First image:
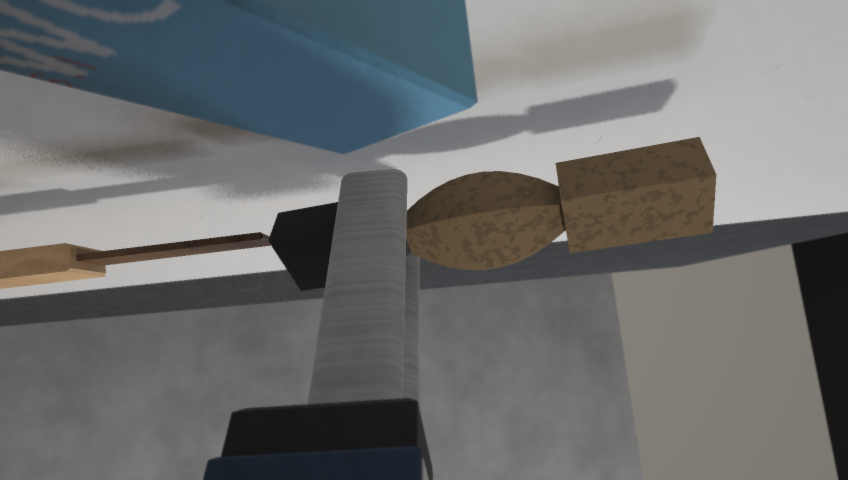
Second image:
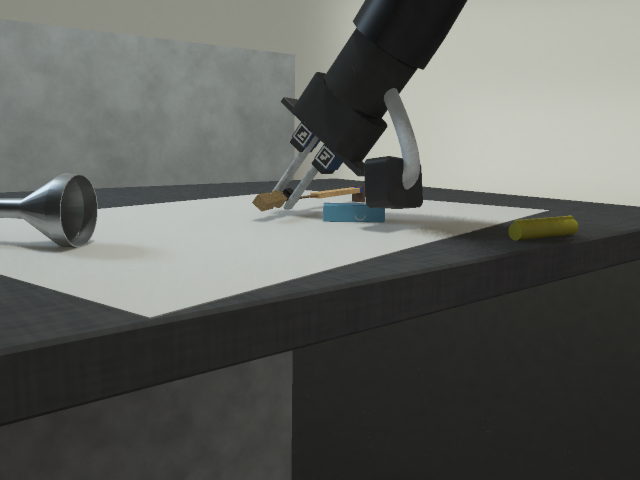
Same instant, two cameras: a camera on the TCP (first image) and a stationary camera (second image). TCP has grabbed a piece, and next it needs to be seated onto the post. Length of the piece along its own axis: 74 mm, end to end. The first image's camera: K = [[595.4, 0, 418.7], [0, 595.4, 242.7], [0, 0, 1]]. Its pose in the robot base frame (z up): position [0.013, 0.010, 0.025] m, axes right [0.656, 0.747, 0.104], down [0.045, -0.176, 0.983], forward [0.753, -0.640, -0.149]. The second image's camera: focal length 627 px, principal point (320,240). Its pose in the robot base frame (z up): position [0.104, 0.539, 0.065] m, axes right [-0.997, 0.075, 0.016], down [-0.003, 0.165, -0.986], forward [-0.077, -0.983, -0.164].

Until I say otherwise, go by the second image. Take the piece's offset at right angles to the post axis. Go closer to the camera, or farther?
Farther.

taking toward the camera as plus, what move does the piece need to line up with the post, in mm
-1 mm

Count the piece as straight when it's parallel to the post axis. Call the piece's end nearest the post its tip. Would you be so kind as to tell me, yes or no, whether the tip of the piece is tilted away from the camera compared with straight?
Yes

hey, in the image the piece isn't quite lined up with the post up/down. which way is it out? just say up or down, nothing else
up

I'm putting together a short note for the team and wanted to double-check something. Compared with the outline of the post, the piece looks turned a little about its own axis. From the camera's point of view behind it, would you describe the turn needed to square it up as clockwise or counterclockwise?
Counterclockwise

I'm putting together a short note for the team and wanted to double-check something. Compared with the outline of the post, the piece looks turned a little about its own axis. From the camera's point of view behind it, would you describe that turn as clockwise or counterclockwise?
Clockwise

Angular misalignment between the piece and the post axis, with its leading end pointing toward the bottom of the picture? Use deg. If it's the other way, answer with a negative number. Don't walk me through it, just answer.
-2

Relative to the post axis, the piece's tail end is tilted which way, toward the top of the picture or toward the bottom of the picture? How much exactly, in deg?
Down, 2 degrees
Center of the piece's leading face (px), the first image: (289,252)
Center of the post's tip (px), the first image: (269,238)
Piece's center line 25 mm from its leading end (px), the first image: (413,232)
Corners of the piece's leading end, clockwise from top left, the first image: (277,211), (308,263), (300,292), (266,240)
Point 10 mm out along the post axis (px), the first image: (319,232)
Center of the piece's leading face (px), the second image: (293,195)
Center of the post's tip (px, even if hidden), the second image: (295,198)
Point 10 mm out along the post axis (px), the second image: (289,199)
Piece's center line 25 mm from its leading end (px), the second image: (282,197)
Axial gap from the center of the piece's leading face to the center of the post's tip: 4 mm
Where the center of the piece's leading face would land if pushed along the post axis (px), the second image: (295,194)
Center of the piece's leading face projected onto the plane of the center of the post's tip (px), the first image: (269,255)
